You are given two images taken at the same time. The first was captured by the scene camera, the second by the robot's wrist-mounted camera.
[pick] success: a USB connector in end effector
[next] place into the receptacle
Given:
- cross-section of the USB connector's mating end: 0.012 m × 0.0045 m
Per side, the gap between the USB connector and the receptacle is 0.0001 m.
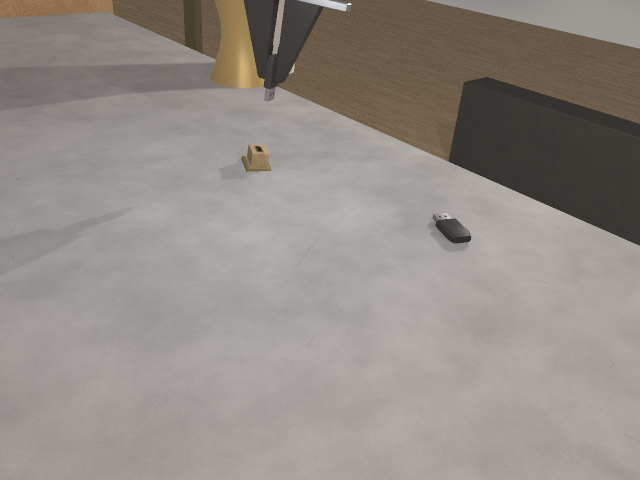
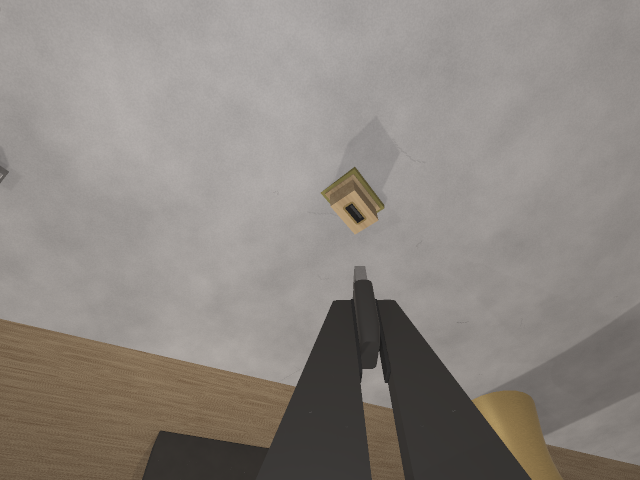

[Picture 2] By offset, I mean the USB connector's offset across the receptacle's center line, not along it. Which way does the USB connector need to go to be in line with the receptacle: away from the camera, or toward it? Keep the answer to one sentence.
It needs to go toward the camera.
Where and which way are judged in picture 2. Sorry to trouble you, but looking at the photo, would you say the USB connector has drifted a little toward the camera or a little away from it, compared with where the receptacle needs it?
away
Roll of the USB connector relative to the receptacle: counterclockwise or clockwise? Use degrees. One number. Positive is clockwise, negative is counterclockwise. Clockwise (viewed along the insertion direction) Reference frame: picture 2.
38
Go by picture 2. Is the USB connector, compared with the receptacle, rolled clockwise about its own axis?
Yes
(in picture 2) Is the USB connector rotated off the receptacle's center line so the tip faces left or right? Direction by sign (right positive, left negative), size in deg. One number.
0
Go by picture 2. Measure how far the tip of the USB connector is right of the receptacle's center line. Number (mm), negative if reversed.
-2.2
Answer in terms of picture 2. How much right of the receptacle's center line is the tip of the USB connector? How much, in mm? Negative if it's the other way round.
-2.2
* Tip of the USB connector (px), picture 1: (268, 99)
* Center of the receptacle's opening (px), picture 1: (258, 149)
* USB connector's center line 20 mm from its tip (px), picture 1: (272, 77)
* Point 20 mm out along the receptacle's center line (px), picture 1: (261, 128)
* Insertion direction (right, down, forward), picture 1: [-0.18, 0.86, 0.48]
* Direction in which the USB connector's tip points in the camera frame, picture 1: [-0.18, 0.86, 0.48]
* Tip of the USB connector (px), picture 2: (358, 276)
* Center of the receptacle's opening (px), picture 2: (354, 213)
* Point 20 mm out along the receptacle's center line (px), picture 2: (357, 234)
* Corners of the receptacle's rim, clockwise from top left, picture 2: (344, 207), (351, 203), (364, 218), (357, 223)
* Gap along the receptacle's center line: 47.4 mm
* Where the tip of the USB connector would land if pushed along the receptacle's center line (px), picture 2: (351, 217)
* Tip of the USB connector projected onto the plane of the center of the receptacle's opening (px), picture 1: (261, 148)
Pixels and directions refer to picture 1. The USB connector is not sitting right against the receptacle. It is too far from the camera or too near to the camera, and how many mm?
Too far from the camera, by 1.8 mm.
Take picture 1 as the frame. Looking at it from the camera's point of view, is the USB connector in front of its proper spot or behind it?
behind
